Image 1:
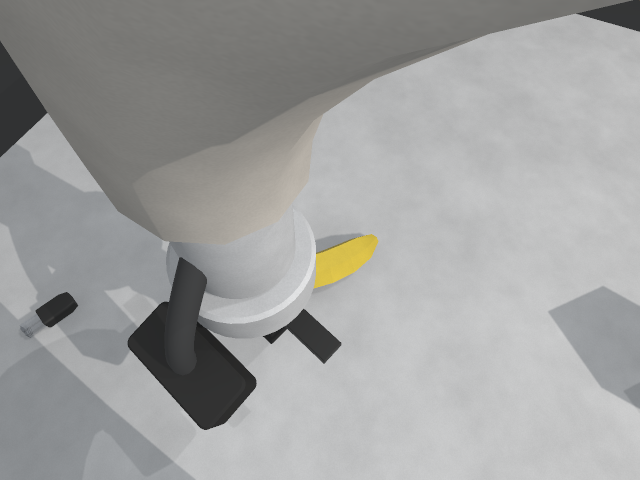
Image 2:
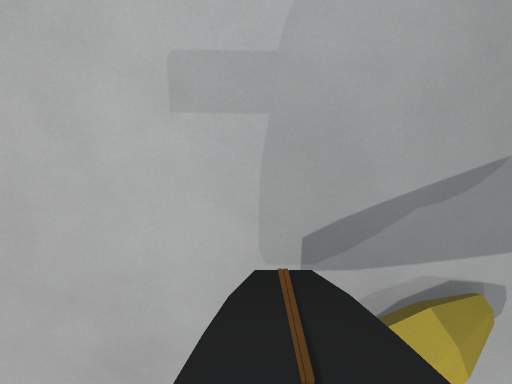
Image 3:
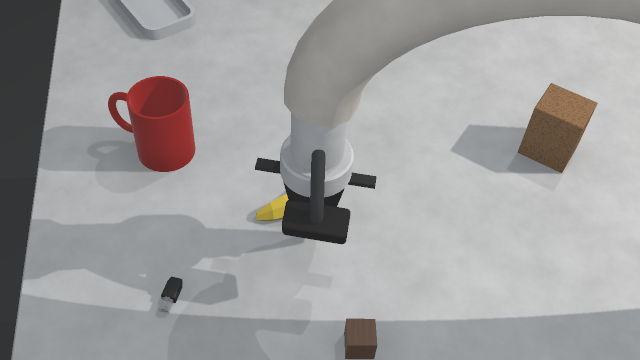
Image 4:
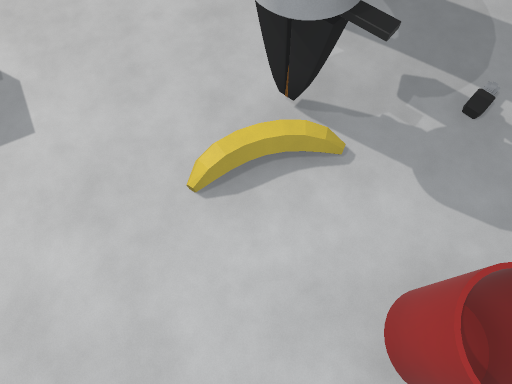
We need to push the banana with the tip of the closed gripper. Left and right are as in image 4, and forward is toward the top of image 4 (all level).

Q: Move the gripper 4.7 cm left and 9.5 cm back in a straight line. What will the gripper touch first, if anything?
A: The banana
